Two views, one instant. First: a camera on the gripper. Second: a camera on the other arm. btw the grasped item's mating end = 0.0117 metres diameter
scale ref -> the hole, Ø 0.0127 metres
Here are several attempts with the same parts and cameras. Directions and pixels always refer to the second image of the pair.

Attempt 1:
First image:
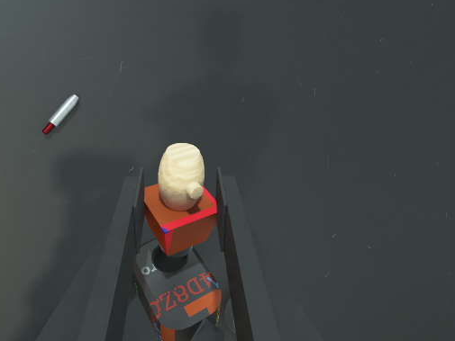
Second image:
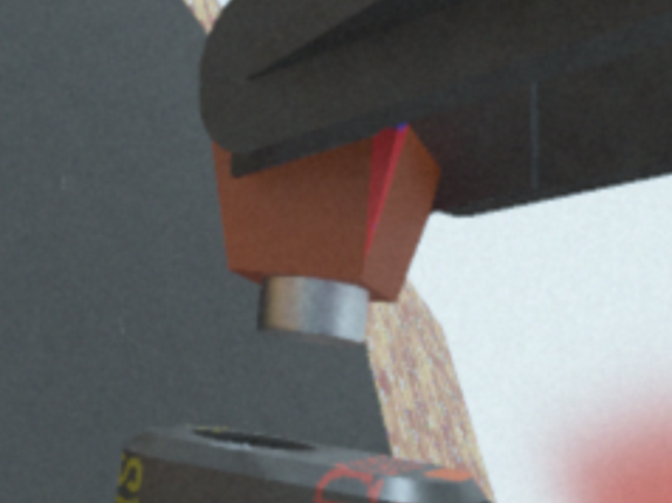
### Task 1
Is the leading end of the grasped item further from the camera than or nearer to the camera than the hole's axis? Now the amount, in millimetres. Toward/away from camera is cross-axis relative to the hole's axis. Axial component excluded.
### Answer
0.9 mm nearer
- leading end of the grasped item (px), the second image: x=309, y=337

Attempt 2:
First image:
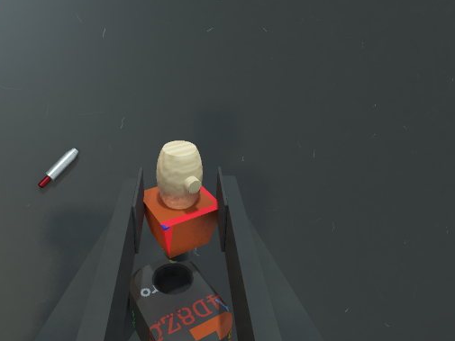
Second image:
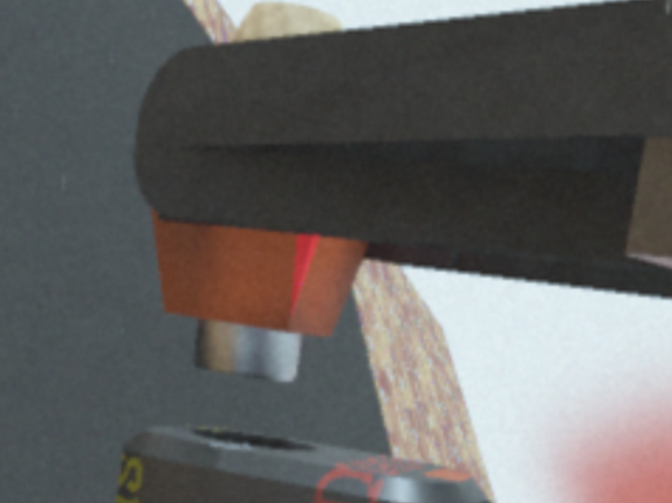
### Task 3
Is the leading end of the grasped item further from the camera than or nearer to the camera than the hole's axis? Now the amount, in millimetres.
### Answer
5.9 mm further
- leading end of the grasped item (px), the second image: x=243, y=373

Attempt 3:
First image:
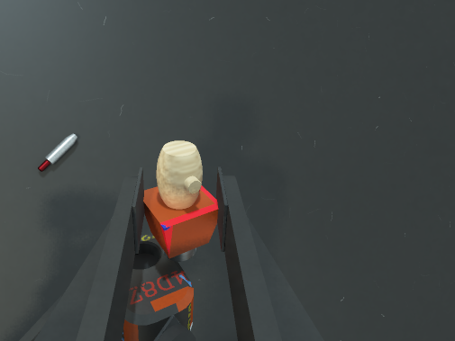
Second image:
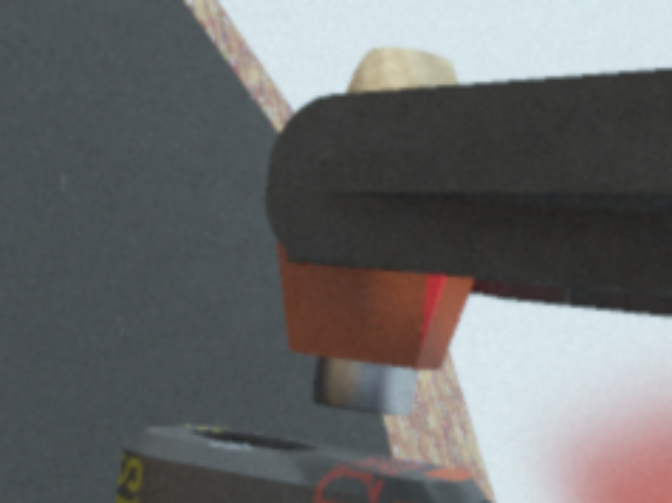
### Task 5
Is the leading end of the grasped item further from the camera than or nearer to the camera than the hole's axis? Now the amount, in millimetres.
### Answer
7.4 mm further
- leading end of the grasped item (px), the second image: x=361, y=408
